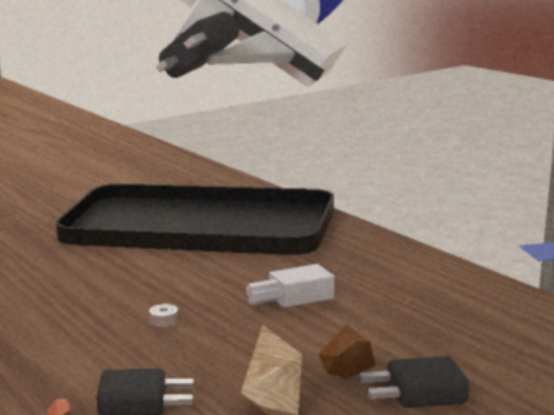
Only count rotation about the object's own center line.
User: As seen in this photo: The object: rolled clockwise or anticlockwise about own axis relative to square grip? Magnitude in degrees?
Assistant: 21 degrees clockwise
